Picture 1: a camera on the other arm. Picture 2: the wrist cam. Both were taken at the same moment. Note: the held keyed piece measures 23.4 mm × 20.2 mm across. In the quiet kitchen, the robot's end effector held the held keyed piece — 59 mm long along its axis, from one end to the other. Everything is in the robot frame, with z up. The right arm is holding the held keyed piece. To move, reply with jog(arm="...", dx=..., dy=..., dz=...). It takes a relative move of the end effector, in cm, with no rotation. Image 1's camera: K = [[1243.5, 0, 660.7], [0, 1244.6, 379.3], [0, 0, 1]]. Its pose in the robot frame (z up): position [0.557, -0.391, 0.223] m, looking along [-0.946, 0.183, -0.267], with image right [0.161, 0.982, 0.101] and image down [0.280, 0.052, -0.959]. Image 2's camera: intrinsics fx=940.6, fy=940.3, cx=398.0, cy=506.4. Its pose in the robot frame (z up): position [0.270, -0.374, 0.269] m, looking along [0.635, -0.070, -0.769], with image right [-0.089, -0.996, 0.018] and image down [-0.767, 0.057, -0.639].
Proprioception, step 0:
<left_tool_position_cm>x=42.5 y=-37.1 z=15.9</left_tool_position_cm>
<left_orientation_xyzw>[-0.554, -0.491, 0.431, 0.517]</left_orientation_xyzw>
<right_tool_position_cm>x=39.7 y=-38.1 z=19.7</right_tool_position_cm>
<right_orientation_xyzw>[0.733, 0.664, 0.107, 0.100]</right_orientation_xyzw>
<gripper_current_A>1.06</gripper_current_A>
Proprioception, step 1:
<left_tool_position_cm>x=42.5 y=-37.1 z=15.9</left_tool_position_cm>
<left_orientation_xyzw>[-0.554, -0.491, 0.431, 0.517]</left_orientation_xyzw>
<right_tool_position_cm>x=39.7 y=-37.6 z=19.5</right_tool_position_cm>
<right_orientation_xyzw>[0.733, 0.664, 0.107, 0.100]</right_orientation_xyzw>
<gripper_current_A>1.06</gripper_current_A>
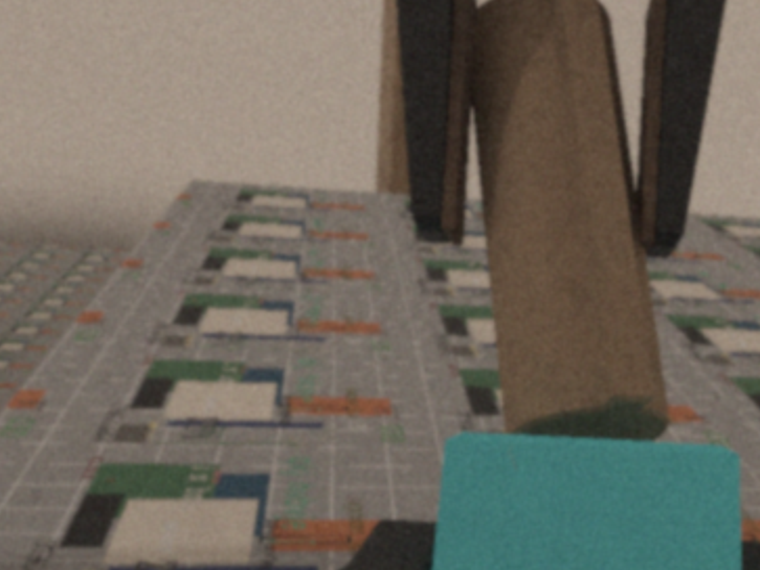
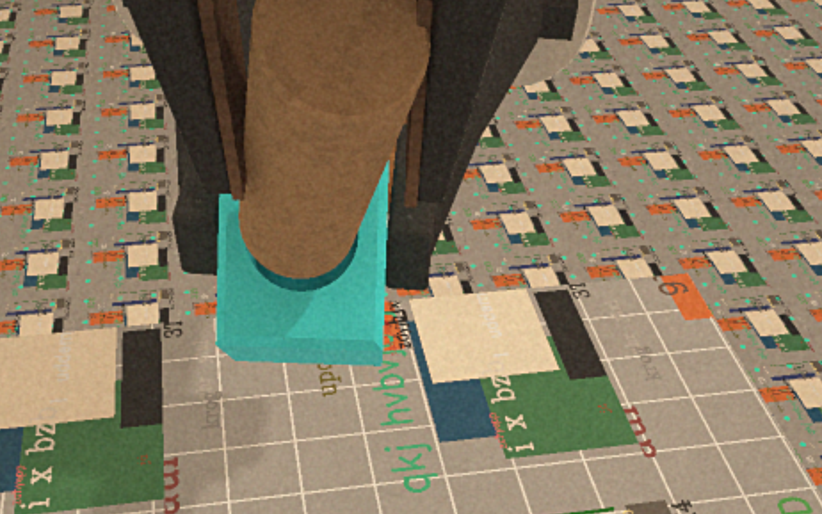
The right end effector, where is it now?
x=39.7 y=-37.6 z=19.5
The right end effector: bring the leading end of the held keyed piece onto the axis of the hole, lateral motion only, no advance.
jog(arm="right", dx=0.0, dy=0.0, dz=0.0)
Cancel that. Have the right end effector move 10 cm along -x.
jog(arm="right", dx=-10.0, dy=0.0, dz=0.0)
